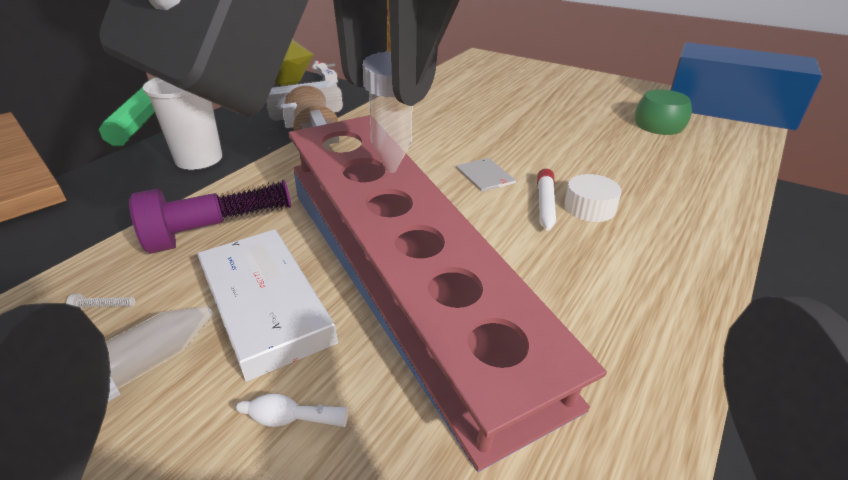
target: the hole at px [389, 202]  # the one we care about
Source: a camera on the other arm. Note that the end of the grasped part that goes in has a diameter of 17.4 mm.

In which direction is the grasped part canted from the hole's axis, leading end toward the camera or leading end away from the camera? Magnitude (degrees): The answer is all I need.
Away, 1 deg

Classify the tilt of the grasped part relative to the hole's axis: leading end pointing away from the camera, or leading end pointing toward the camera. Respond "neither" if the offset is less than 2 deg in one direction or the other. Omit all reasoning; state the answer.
neither

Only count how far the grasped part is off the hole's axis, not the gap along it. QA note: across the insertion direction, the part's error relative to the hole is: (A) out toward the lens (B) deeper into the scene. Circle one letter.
B

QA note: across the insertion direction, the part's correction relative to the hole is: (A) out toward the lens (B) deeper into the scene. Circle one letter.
A

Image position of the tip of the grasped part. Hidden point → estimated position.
(391, 170)

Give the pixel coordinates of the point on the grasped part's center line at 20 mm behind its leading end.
(391, 131)

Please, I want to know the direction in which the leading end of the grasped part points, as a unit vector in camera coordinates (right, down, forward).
[-0.04, 0.73, 0.68]

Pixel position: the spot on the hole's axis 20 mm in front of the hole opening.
(389, 164)

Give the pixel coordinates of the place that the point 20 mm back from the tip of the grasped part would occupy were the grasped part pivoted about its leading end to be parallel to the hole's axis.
(391, 130)

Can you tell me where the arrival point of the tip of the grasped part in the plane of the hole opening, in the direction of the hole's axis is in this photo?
(391, 187)

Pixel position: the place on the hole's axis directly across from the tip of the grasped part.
(389, 184)
